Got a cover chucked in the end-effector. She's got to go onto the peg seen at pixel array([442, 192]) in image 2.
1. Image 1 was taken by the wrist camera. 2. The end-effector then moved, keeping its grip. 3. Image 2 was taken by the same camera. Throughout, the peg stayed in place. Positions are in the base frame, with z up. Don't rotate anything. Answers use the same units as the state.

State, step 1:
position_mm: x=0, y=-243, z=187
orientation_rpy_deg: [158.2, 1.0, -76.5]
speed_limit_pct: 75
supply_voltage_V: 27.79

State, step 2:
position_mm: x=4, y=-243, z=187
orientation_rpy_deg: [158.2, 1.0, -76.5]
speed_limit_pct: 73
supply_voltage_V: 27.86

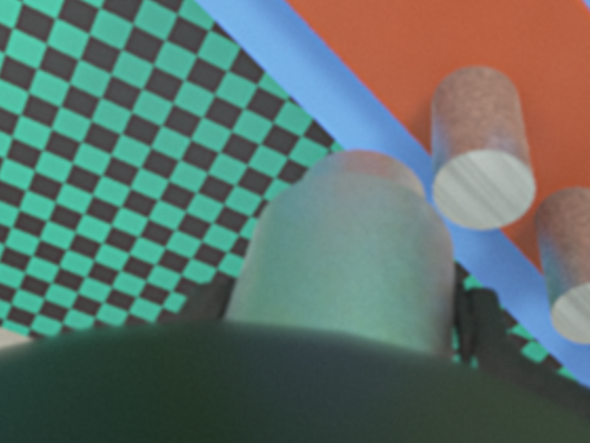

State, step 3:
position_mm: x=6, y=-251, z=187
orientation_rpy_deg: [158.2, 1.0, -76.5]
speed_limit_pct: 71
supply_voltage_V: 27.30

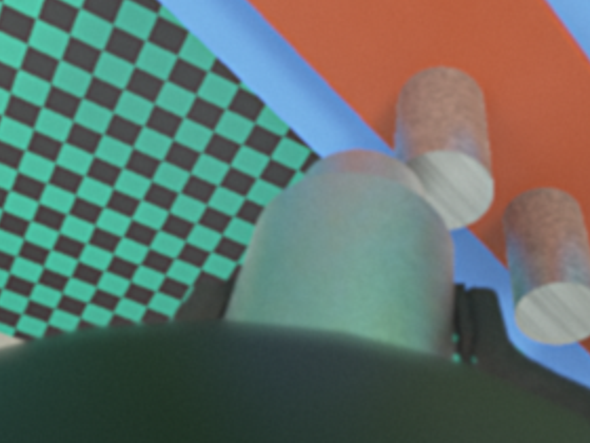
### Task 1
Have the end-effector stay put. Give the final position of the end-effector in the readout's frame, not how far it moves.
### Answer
x=6, y=-251, z=187
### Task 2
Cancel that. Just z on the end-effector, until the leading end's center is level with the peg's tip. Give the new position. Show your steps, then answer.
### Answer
Now at x=6, y=-251, z=187
Move by x=0, y=0, z=-5
x: 6 + 0 = 6
y: -251 + 0 = -251
z: 187 - 5 = 182
=> x=6, y=-251, z=182
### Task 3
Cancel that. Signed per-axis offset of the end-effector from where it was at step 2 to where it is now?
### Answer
x=2, y=-8, z=0
